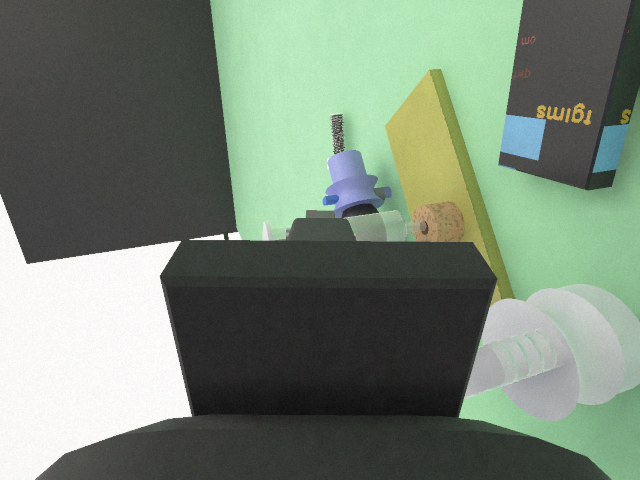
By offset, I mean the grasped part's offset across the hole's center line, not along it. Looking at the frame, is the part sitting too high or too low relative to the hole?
Too high
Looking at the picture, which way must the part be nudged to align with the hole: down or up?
Down
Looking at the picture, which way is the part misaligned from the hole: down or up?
Up
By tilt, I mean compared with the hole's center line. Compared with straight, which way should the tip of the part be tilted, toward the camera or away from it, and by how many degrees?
Away from the camera, 5°
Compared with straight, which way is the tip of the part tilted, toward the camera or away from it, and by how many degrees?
Toward the camera, 5°
